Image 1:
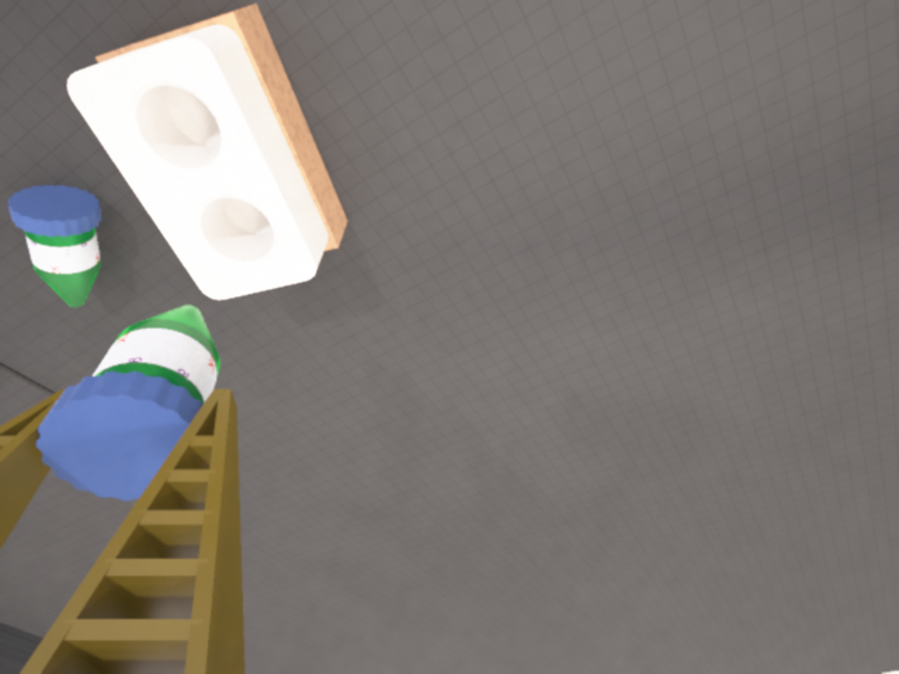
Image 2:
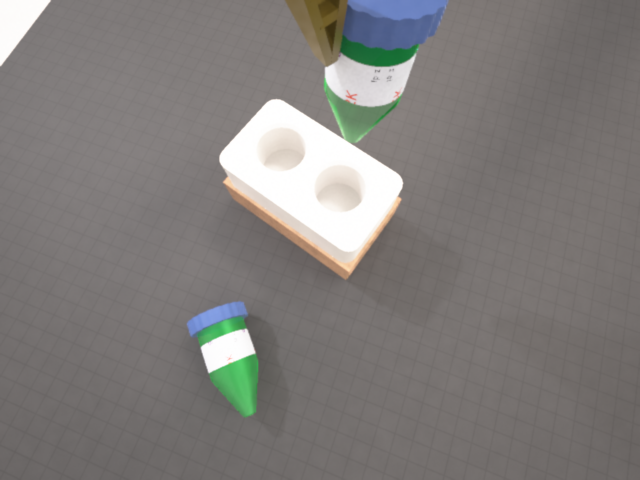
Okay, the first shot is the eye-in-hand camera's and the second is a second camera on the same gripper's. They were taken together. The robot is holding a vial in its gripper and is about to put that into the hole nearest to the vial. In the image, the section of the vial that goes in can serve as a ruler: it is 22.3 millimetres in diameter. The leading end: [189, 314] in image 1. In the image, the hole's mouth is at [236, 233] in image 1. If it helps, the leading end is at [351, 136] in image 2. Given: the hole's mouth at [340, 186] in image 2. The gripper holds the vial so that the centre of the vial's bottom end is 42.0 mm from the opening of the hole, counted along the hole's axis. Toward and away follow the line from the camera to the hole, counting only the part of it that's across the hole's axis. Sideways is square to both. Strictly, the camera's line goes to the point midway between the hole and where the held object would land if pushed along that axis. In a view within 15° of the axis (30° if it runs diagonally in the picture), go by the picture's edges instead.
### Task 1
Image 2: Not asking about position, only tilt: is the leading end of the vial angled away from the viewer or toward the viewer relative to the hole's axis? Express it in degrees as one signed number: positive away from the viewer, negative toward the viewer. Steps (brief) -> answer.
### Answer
If it were straight, the vial would be seen about 32° from end-on
It's seen about 43° from end-on
Its tail end leans 43 - 32 = 11° away from the viewer, so its leading end points toward the viewer
So: -11
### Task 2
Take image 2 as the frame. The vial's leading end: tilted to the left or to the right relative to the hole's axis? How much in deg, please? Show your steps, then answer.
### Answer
Leading end at [351, 136]
30 mm back along its center line: [369, 57]
If it were straight, that would be at [360, 71]
The difference has a component of 7.5 px to the right
At about 3.87 px/mm, that's 7.5 / 3.87 = 1.9 mm
Its tail end leans asin(1.9 / 30) = 4° that way, so its leading end points to the left
So: 4 deg left
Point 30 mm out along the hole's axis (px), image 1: [200, 283]
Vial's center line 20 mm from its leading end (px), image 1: [168, 359]
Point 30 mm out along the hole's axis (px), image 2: [343, 152]
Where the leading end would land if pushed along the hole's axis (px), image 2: [344, 188]
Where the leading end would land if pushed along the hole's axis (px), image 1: [240, 238]
